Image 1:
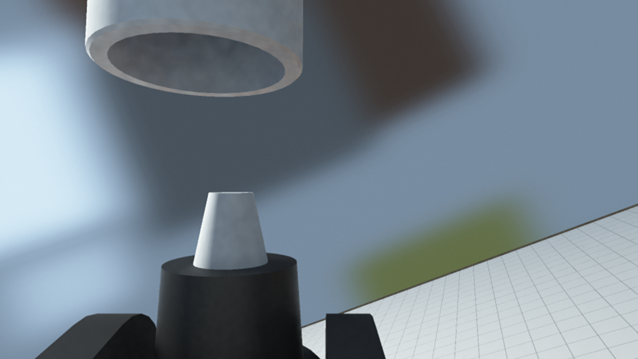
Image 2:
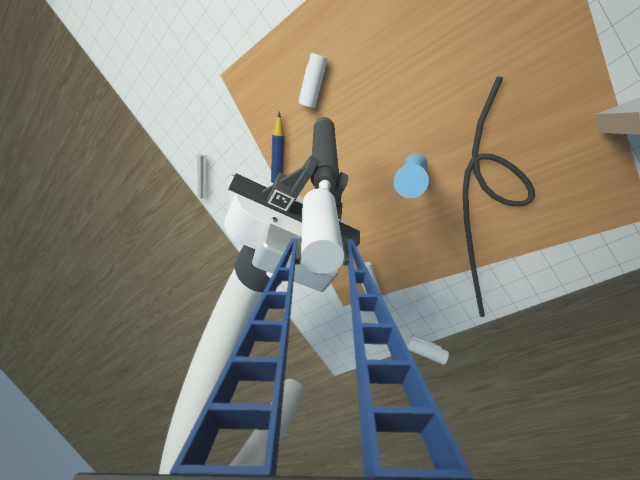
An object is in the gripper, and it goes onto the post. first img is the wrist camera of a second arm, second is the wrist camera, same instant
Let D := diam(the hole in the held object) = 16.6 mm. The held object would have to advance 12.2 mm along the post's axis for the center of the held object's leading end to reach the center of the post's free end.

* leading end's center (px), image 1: (201, 68)
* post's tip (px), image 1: (231, 192)
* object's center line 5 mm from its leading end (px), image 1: (202, 19)
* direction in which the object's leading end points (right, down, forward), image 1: [0.00, 1.00, -0.09]
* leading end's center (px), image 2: (319, 203)
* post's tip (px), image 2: (325, 190)
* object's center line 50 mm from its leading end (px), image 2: (322, 252)
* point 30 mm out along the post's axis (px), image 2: (325, 217)
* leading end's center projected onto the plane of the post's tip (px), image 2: (319, 193)
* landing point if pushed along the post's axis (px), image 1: (200, 193)
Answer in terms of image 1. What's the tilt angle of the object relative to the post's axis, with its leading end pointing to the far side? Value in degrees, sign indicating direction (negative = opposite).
-4
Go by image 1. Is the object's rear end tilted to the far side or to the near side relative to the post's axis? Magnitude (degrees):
far side, 4°
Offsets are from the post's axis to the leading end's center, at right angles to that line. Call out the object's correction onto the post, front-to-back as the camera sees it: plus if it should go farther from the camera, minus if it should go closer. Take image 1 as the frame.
+3 mm
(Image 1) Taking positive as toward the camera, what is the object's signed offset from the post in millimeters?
+3 mm
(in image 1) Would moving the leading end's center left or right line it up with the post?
right
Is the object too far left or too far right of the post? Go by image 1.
left
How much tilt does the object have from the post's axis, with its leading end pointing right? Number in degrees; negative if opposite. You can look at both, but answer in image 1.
-1
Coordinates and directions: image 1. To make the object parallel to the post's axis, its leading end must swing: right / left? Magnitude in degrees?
right, 1°
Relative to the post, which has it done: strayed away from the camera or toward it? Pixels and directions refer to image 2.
away
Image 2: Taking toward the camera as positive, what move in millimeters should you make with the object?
2 mm
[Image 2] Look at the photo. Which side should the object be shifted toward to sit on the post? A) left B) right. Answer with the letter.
B
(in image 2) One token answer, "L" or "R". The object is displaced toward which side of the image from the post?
L
